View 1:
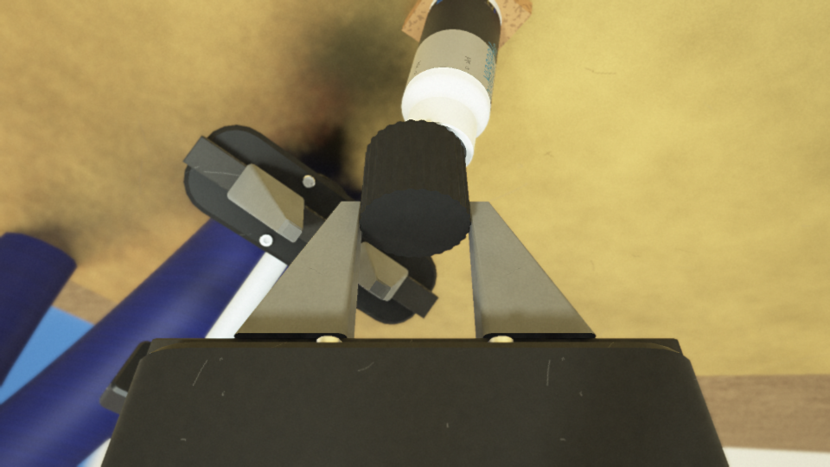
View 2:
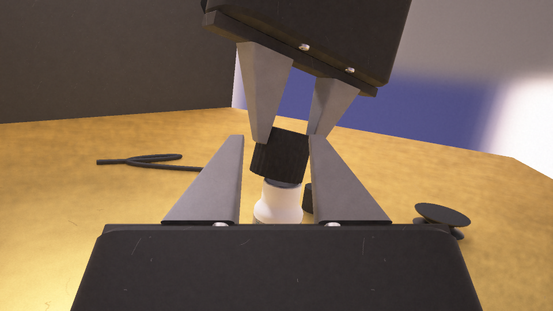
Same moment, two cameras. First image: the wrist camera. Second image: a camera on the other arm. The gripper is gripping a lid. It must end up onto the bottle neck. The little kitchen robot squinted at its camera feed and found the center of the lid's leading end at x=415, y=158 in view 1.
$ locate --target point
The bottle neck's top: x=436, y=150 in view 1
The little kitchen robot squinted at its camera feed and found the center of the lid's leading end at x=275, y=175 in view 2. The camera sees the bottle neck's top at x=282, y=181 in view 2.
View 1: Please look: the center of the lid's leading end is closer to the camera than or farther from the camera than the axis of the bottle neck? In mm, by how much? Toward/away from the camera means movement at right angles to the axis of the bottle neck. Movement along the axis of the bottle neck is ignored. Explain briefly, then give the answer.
View 1: leading end at x=415, y=158, bottle neck at x=436, y=150
View 2: leading end at x=275, y=175, bottle neck at x=282, y=181
Let g be the gap along the axis, d the offset away from view 1's camera, and s the offset to the right in view 1
s ≈ -5.8 mm
In view 1 it looks 3.7 mm out along the axis: 0.71 g + 0.7 d + 0.02 s = 3.7
In view 2 it looks 2.6 mm out along the axis: 0.95 g - 0.27 d + 0.17 s = 2.6
Solving: g = 4.1 mm, d = 1.3 mm
Answer: 1.3 mm farther

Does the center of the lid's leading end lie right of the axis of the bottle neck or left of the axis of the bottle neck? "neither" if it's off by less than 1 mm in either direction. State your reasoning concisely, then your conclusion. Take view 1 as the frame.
Leading end at x=415, y=158, bottle neck at x=436, y=150
Gap along the axis ≈ 4.1 mm
Pushed straight on, it lands at x=417, y=149
Its miss has a component of 19.1 px left
Scale that way ≈ 3.27 px/mm
Offset = 19.1 / 3.27 = 5.8 mm
Answer: Left

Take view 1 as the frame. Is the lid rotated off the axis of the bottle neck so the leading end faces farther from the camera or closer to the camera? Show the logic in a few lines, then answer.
If it were straight, the lid would be seen about 47° from end-on
It's seen about 44° from end-on
Its back end leans 47 - 44 = 3° closer to the camera, so its leading end points farther from the camera
Answer: Farther

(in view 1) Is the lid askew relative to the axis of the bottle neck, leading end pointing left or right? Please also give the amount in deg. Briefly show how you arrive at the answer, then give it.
Leading end at x=415, y=158
20 mm back along its center line: x=415, y=209
If it were straight, that would be at x=402, y=210
The difference has a component of 12.3 px right
At about 3.61 px/mm, that's 12.3 / 3.61 = 3.4 mm
Its back end leans asin(3.4 / 20) = 10° that way, so its leading end points left
Answer: 10° left
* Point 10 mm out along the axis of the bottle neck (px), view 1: x=431, y=175
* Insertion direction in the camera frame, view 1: [0.18, -0.81, 0.56]
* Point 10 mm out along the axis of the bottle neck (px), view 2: x=285, y=164
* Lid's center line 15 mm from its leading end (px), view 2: x=282, y=149
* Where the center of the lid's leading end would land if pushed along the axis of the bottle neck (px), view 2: x=274, y=182

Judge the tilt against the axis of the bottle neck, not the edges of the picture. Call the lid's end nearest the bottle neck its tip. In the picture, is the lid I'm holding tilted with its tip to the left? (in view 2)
Yes

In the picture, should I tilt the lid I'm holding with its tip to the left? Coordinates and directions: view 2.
No
